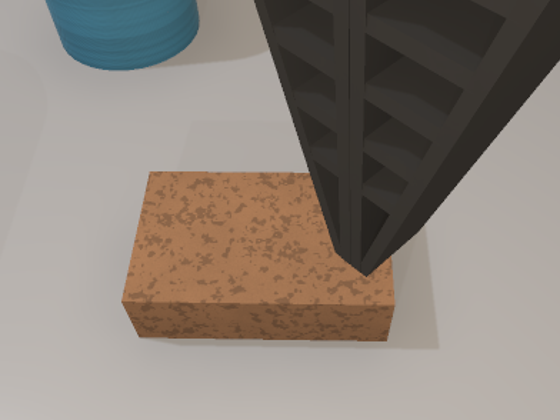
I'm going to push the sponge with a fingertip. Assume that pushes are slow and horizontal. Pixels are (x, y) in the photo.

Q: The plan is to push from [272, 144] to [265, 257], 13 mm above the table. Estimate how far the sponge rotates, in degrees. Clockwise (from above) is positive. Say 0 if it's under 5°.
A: 0
